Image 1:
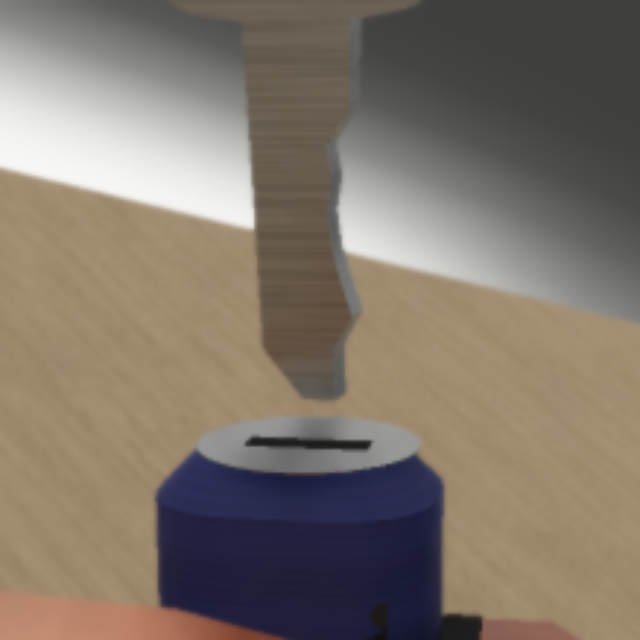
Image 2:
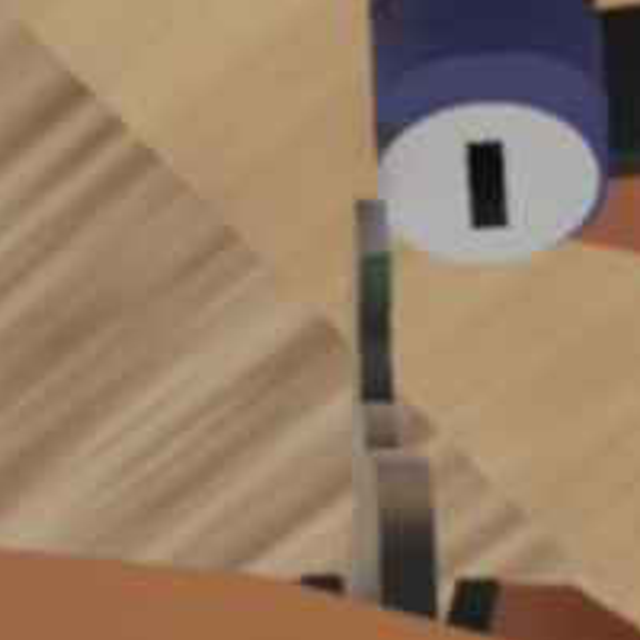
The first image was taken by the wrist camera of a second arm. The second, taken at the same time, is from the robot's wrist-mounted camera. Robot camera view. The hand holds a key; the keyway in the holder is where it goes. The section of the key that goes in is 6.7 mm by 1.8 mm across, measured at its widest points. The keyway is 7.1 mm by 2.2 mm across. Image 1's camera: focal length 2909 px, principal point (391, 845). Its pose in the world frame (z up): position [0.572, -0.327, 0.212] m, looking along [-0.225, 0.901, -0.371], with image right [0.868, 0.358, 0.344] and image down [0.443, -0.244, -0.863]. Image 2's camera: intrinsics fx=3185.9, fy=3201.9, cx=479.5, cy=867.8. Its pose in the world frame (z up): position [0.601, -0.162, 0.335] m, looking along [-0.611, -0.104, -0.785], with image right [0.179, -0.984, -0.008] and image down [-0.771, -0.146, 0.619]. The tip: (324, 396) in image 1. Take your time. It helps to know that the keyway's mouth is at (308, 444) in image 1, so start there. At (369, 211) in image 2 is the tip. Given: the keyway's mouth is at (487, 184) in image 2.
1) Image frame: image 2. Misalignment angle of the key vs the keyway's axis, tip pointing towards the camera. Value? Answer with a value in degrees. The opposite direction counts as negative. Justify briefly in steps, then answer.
Tip at (369, 211)
20 mm back along its center line: (376, 500)
If it were straight, that would be at (380, 489)
The difference has a component of 11.9 px further from the camera
At about 11.75 px/mm, that's 11.9 / 11.75 = 1.0 mm
Its tail end leans asin(1.0 / 20) = 3° that way, so its tip points nearer to the camera
Final answer: 3
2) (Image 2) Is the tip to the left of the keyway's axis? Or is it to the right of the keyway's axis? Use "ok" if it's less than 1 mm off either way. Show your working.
Tip at (369, 211), keyway at (487, 184)
Gap along the axis ≈ 1.1 mm
Pushed straight in, it lands at (368, 196)
Its miss has a component of 118.5 px to the left
Scale that way ≈ 17.56 px/mm
Offset = 118.5 / 17.56 = 6.7 mm
Final answer: Left
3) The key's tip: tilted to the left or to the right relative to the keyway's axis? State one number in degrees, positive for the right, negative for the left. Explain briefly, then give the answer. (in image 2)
Tip at (369, 211)
20 mm back along its center line: (376, 500)
If it were straight, that would be at (380, 489)
The difference has a component of 5.2 px to the left
At about 18.64 px/mm, that's 5.2 / 18.64 = 0.3 mm
Its tail end leans asin(0.3 / 20) = 1° that way, so its tip points to the right
Final answer: 1
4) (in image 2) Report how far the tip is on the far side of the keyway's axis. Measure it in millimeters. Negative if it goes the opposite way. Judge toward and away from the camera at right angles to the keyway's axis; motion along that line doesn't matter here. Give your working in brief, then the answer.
Image 2: tip at (369, 211), keyway at (487, 184)
Image 1: tip at (324, 396), keyway at (308, 444)
Let g be the gap along the axis, d the offset away from image 2's camera, and s the offset to the right in image 2
s ≈ -6.7 mm
In image 2 it looks 1.0 mm out along the axis: 0.72 g + 0.69 d + 0.02 s = 1.0
In image 1 it looks 0.9 mm across the axis (right is positive): -0.98 d - 0.21 s = 0.9
Solving: g = 1.1 mm, d = 0.5 mm
Final answer: 0.5
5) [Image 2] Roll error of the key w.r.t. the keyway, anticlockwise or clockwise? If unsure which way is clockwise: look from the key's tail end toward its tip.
Clockwise
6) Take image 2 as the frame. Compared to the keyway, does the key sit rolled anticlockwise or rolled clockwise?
Clockwise
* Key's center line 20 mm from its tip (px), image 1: (304, 42)
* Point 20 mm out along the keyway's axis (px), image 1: (304, 80)
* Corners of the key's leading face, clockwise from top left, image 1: (302, 399), (313, 392), (345, 393), (335, 400)
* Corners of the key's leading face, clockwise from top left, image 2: (355, 198), (387, 200), (383, 223), (352, 221)
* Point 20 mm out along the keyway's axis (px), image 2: (505, 460)
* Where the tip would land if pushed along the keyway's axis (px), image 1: (324, 415)
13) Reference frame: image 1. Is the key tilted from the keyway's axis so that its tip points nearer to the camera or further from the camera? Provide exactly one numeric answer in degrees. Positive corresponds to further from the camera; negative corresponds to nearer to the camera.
-1
